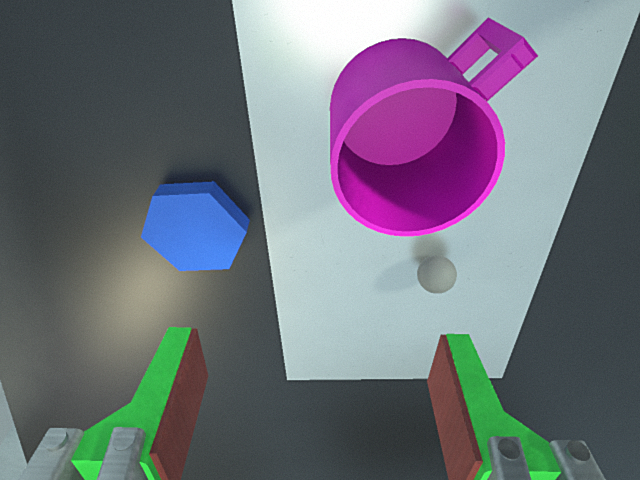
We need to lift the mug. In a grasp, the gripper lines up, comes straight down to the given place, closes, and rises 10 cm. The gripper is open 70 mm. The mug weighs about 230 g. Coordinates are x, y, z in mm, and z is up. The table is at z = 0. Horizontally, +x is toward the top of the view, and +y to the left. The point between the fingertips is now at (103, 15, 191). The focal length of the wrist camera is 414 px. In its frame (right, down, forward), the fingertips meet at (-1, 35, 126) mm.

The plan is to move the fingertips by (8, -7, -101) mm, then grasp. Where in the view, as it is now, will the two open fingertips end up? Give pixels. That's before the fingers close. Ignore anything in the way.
(264, 172) and (407, 176)

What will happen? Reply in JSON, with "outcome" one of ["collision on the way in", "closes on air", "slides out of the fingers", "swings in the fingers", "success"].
{"outcome": "closes on air"}
